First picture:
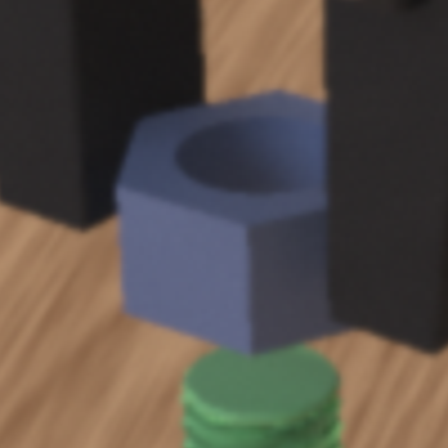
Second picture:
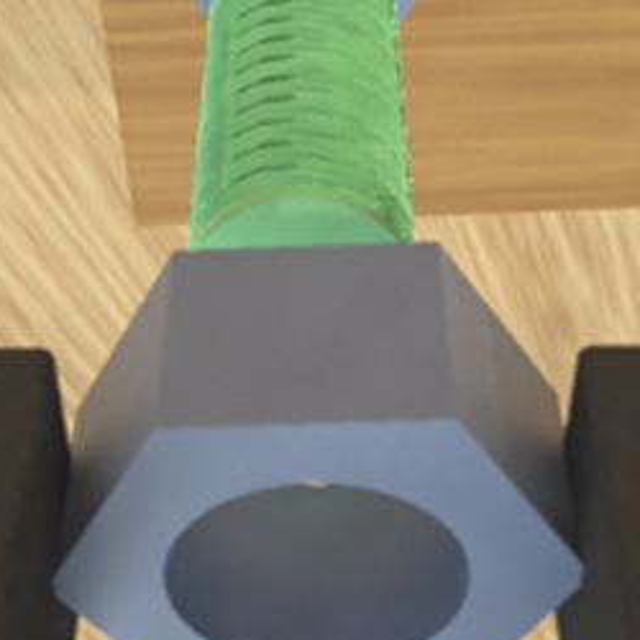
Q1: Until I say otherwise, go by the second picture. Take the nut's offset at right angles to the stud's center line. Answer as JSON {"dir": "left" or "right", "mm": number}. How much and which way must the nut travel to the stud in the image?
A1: {"dir": "left", "mm": 0.7}
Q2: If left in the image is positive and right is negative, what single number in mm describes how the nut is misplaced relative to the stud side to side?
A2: -0.7 mm
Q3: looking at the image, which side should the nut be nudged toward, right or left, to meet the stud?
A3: left
